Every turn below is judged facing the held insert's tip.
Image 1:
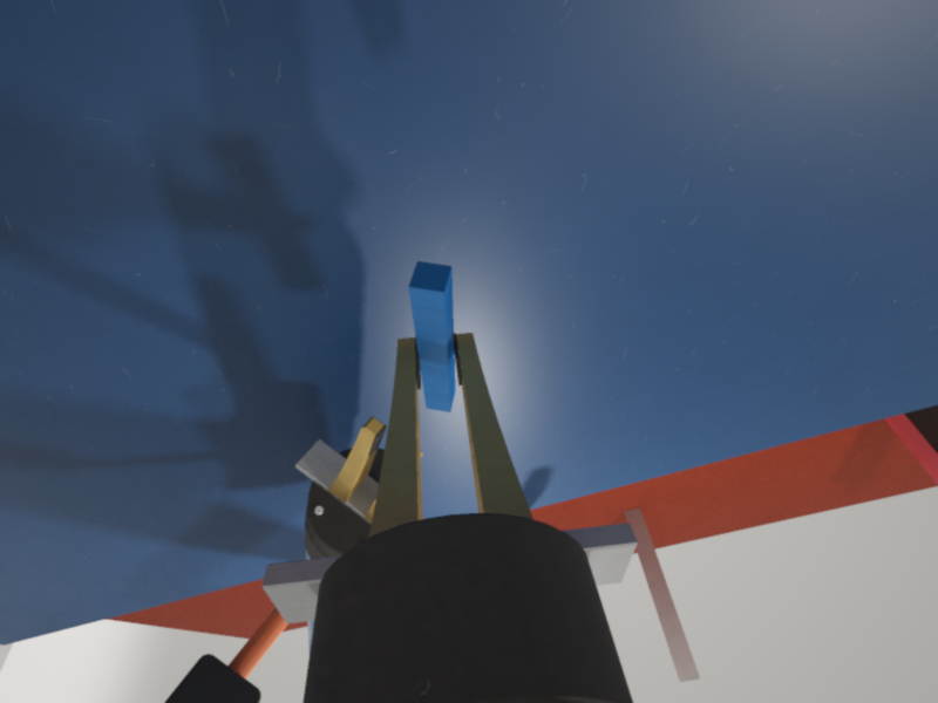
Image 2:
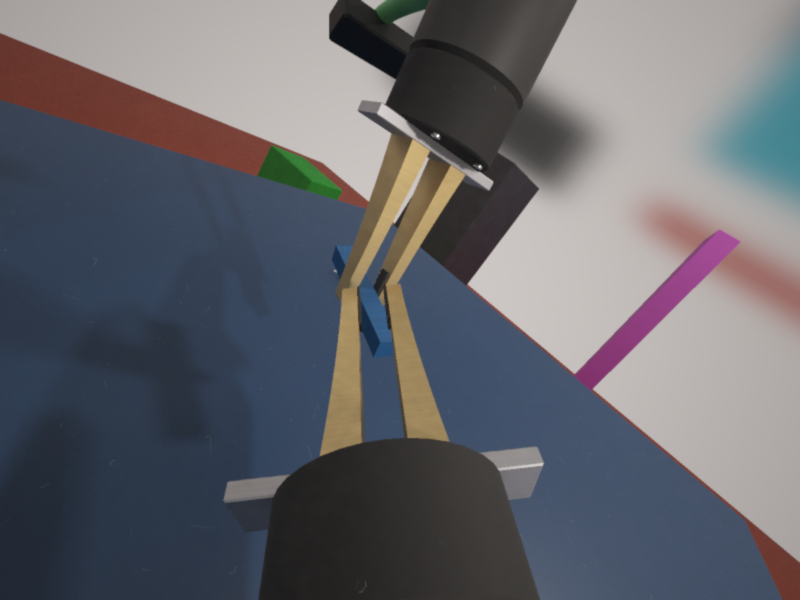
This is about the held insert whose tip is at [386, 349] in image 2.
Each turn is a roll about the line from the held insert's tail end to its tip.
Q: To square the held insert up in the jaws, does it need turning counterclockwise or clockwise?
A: clockwise

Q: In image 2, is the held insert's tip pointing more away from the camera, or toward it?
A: toward

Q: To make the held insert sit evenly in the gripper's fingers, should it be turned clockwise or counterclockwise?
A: clockwise
